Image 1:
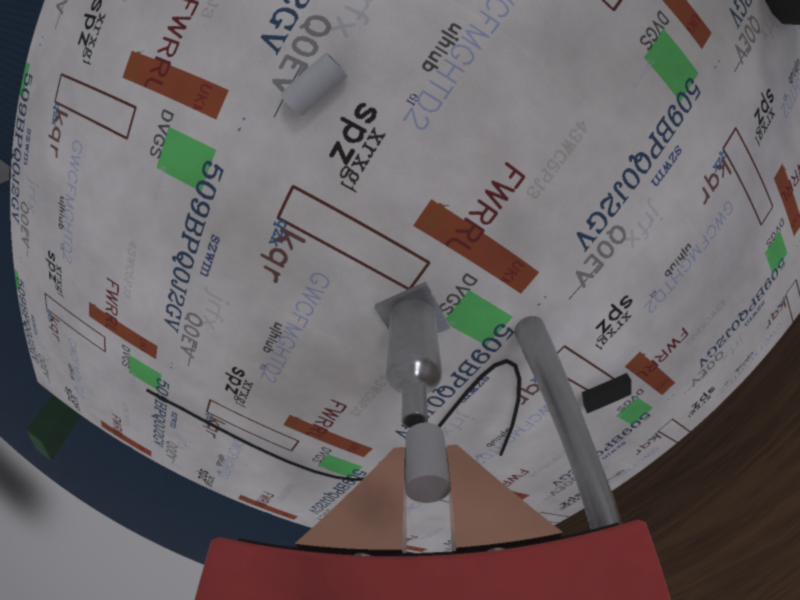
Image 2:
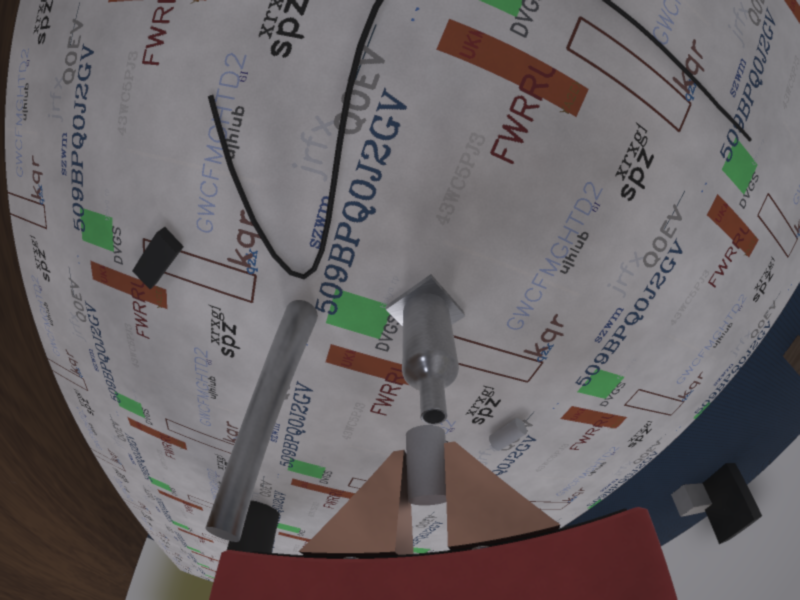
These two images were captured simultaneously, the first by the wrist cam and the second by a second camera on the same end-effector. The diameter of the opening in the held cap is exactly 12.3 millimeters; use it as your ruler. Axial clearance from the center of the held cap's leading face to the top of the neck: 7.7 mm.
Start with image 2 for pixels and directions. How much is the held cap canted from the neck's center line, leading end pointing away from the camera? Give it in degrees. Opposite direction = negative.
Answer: -11
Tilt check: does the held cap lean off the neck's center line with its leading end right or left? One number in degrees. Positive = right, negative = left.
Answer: -1
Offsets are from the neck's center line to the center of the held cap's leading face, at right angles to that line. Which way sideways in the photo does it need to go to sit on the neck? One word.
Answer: right
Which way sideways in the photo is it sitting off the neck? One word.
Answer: left
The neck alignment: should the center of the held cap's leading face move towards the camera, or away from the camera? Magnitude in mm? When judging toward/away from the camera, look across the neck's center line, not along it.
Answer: towards, 0.2 mm
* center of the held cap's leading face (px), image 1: (424, 436)
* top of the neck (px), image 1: (414, 421)
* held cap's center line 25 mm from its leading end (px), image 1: (427, 485)
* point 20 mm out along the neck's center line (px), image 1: (415, 462)
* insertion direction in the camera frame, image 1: [0.02, -0.52, 0.85]
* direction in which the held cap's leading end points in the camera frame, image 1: [0.02, -0.35, 0.94]
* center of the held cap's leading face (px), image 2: (425, 433)
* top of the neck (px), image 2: (434, 417)
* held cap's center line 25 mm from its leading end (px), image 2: (429, 494)
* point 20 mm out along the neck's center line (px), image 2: (436, 459)
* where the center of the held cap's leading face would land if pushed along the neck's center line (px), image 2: (424, 418)
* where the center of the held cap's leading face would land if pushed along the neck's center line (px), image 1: (424, 421)
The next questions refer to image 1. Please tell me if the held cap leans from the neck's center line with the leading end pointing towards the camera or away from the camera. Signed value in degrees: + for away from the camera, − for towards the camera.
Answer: +11
